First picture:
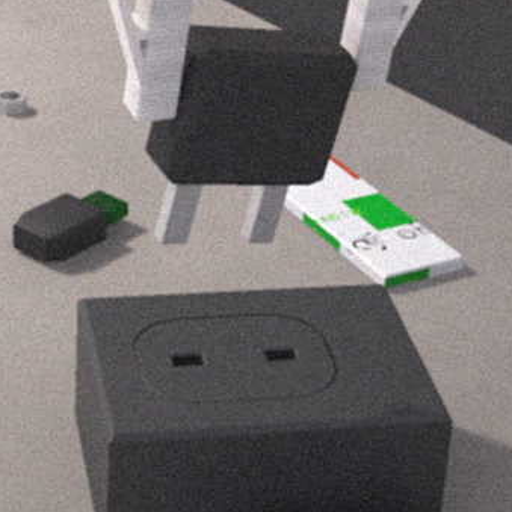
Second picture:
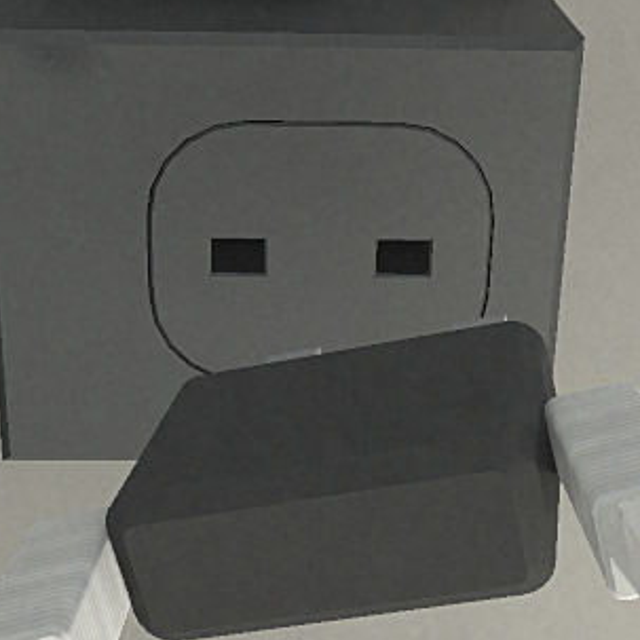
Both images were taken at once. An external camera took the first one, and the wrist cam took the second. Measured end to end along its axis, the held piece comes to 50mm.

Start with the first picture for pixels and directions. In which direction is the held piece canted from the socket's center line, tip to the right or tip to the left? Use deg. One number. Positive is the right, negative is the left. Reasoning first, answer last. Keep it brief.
Tip at (213, 240)
30 mm back along its center line: (247, 121)
If it were straight, that would be at (220, 118)
The difference has a component of 27.1 px to the right
At about 4.62 px/mm, that's 27.1 / 4.62 = 5.9 mm
Its tail end leans asin(5.9 / 30) = 11° that way, so its tip points to the left
So: -11
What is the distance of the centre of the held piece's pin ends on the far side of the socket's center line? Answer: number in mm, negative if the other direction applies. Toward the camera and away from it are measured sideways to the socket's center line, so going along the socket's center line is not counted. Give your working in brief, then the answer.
The first picture: tip at (213, 240), socket at (235, 356)
The second picture: tip at (388, 349), socket at (320, 257)
Let g be the gap along the axis, d the offset away from the first picture's camera, and s the offset to the right in the first picture
s ≈ -6.5 mm
In the first picture it looks 25.5 mm out along the axis: 0.85 g + 0.53 d = 25.5
In the second picture it looks 11.4 mm out along the axis: 0.34 g + 0.88 d - 0.32 s = 11.4
Solving: g = 30.8 mm, d = -1.3 mm
So: -1.3
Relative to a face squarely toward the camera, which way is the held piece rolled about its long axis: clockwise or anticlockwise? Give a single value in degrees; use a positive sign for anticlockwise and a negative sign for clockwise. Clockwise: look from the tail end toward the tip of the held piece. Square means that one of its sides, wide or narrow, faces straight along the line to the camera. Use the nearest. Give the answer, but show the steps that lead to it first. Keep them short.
Across its tip, its midline runs from (157, 240) to (267, 239)
Square to the camera, that would run from (152, 222) to (274, 257)
So it's rolled about 33° anticlockwise
So: 33
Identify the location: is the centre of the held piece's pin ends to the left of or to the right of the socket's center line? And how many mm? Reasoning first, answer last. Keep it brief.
Tip at (213, 240), socket at (235, 356)
Gap along the axis ≈ 31.2 mm
Pushed straight in, it lands at (206, 358)
Its miss has a component of 28.3 px to the left
Scale that way ≈ 4.33 px/mm
Offset = 28.3 / 4.33 = 6.5 mm
So: 6.5 mm left
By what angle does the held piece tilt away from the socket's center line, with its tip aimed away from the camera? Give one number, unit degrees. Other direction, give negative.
-1
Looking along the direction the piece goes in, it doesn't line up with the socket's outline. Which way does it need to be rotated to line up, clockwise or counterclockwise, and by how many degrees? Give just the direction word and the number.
clockwise 15
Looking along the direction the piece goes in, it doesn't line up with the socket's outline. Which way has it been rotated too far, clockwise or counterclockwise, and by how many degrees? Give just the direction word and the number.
counterclockwise 15
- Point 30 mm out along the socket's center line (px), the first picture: (242, 243)
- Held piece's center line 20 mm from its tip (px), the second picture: (366, 419)
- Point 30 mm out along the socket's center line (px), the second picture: (330, 346)
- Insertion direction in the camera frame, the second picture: [-0.05, -0.46, 0.89]
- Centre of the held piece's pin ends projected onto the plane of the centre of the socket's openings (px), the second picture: (370, 257)
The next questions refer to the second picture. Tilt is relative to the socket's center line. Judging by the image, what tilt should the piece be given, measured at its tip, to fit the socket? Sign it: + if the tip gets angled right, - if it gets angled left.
-11°
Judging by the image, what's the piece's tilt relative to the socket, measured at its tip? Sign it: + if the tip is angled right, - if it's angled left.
11°
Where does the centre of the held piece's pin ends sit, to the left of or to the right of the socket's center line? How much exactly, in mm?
6.6 mm right
